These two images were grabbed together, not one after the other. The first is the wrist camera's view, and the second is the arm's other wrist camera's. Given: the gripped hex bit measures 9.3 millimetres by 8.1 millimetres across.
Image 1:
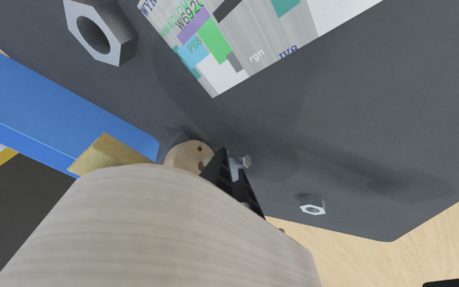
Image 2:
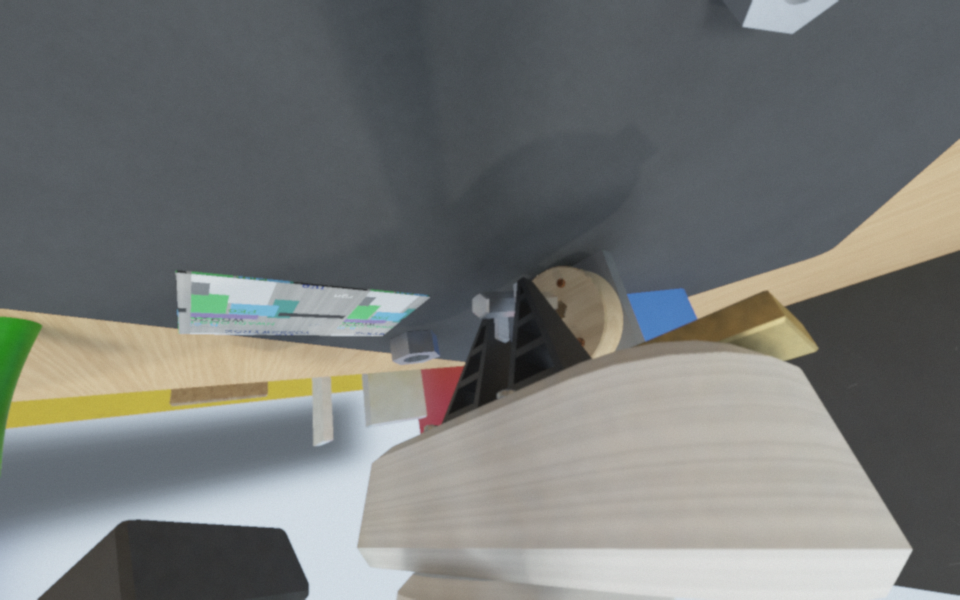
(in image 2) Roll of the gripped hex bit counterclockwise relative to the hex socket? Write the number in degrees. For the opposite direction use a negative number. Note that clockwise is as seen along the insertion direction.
5

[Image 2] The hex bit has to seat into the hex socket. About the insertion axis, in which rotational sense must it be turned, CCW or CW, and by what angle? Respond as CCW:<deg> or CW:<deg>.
CW:5

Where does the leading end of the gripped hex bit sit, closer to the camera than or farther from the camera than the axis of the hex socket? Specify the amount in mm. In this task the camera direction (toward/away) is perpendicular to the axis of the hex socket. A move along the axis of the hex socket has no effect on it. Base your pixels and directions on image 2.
Farther, 1.7 mm

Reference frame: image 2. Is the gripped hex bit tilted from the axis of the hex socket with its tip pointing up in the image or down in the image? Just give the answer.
Up

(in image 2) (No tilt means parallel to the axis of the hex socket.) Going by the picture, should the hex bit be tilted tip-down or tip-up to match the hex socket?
tip-down

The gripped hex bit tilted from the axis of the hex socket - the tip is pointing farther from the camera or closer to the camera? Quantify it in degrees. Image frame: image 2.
Farther, 4 deg
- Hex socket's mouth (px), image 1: (202, 166)
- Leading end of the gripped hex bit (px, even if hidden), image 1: (206, 162)
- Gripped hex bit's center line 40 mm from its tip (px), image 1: (246, 161)
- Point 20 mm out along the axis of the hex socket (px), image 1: (220, 163)
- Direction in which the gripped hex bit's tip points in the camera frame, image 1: [-0.72, 0.10, 0.68]
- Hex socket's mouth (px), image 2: (557, 310)
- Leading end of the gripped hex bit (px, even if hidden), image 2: (550, 302)
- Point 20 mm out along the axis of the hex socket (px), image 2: (526, 306)
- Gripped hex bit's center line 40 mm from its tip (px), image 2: (482, 305)
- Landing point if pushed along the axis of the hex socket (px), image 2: (555, 303)
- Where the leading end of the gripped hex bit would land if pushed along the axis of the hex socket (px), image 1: (203, 162)
